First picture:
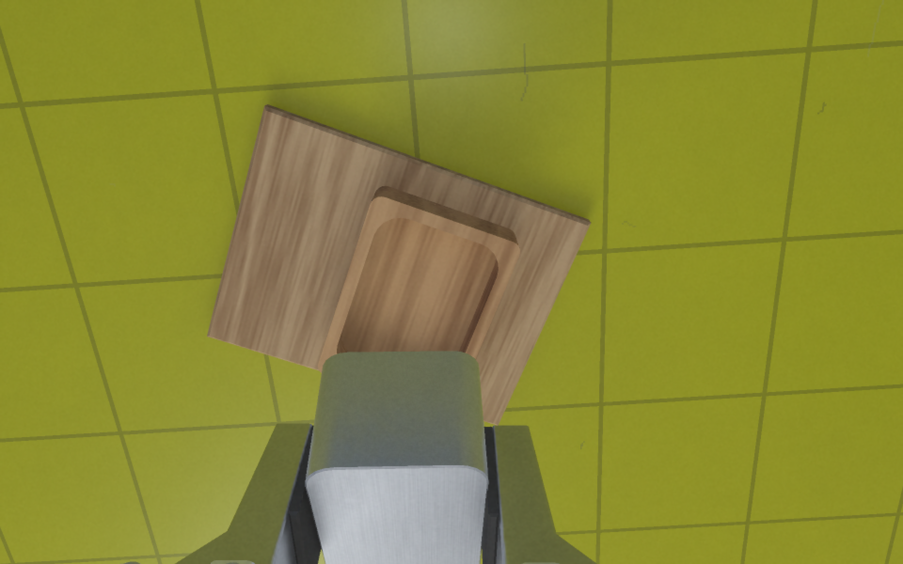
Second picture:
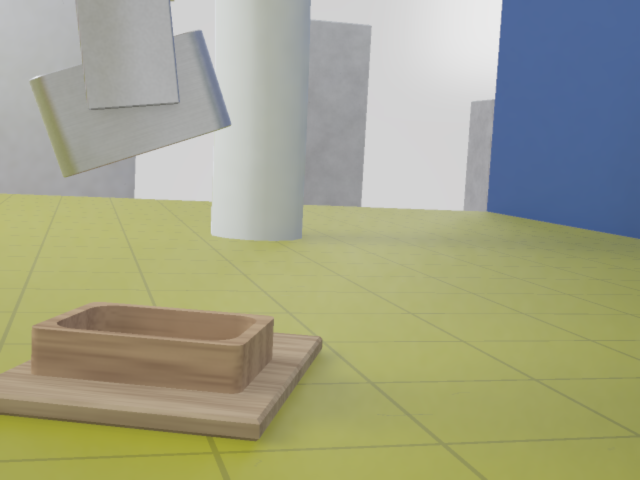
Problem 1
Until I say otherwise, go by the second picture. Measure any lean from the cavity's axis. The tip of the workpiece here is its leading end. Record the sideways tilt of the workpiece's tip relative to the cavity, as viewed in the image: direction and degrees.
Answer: Right, 20°
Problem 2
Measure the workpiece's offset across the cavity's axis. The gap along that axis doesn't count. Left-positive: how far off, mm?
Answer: 4.7 mm
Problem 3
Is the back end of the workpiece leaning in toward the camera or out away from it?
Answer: toward
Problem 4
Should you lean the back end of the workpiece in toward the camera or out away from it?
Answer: away
